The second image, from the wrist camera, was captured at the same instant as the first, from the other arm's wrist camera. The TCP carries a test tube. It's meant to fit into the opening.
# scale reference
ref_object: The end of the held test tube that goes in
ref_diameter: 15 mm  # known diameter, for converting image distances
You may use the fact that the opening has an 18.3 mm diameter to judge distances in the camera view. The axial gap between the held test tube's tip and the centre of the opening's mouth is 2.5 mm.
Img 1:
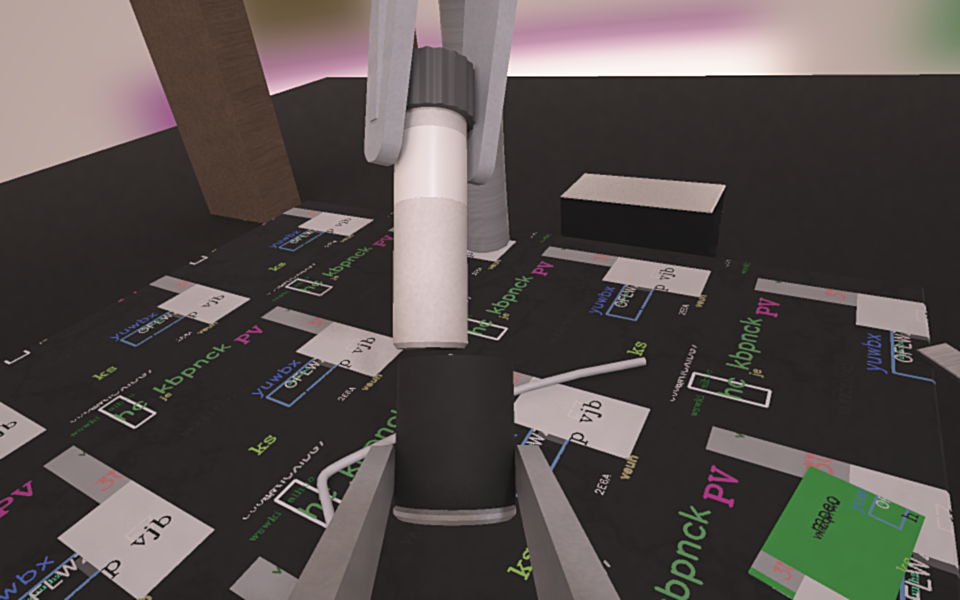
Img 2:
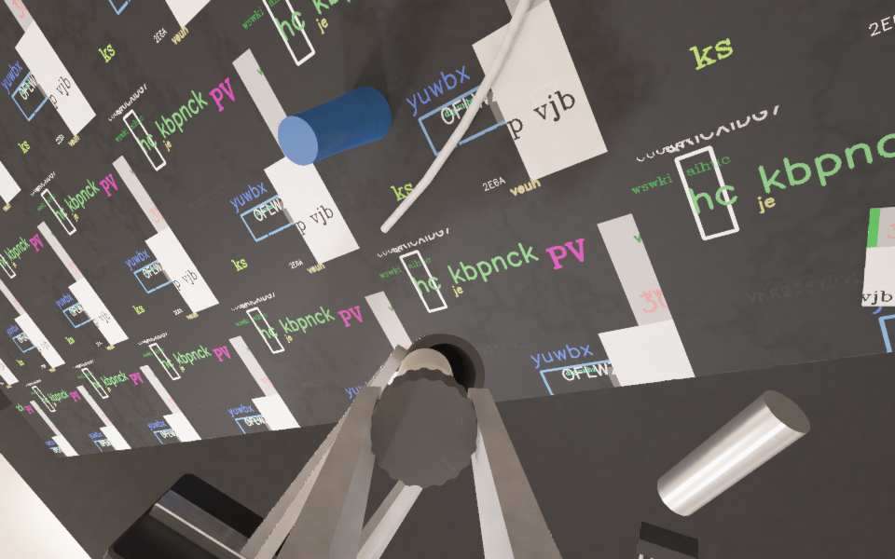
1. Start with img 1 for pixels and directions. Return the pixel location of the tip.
[430, 348]
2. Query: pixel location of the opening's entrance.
[455, 363]
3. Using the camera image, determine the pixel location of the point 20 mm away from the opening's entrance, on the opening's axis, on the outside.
[456, 269]
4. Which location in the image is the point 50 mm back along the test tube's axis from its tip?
[430, 112]
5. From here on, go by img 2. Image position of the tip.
[425, 374]
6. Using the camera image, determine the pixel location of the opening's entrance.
[444, 375]
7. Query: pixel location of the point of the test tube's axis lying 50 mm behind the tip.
[424, 419]
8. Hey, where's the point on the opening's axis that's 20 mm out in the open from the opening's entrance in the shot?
[452, 381]
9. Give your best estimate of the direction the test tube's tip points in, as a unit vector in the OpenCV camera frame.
[-0.02, 0.00, 1.00]
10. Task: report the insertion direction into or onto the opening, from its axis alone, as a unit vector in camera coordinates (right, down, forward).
[-0.09, 0.09, 0.99]
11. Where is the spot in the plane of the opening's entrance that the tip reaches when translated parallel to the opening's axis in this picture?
[424, 373]
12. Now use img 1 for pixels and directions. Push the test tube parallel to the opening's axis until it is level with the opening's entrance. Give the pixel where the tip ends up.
[430, 361]
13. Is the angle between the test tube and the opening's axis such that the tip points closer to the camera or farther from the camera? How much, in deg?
Farther, 6°
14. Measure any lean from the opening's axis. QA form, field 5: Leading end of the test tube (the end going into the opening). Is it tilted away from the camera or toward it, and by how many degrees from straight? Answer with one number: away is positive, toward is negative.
6°
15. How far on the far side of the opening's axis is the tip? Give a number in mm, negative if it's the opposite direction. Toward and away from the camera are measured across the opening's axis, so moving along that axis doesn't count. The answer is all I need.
-2.6
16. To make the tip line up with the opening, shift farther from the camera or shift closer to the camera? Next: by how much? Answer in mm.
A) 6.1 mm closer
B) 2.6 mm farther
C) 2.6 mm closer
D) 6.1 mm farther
B
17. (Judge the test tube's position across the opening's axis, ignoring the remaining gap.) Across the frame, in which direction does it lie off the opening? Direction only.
left
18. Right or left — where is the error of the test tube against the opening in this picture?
Left
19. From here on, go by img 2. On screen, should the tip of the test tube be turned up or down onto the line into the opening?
down
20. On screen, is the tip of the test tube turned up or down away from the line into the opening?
up
